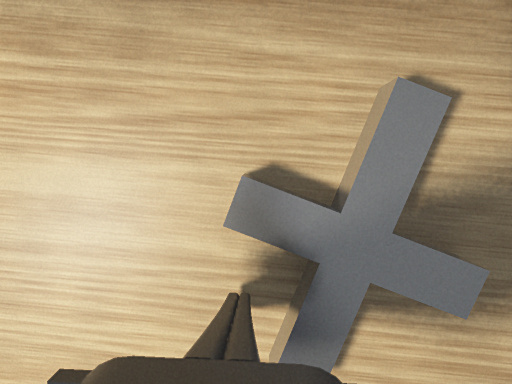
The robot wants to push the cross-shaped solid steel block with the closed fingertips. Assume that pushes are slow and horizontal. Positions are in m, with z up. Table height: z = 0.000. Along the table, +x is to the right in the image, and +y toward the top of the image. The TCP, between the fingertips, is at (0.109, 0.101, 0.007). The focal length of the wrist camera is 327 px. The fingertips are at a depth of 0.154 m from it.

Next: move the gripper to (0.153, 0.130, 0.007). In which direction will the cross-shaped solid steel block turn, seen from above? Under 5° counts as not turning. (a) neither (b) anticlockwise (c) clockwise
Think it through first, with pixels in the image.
The push goes from (238, 304) to (335, 245).
In the image, it goes mostly right.
The center of mass is at (349, 242).
The push's line passes through the center of mass.
Pushing right, through the center of mass, slides it with almost no turn.
Answer: a

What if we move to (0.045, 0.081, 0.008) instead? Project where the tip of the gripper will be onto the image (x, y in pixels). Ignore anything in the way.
(106, 342)

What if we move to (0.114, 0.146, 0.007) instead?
(248, 210)
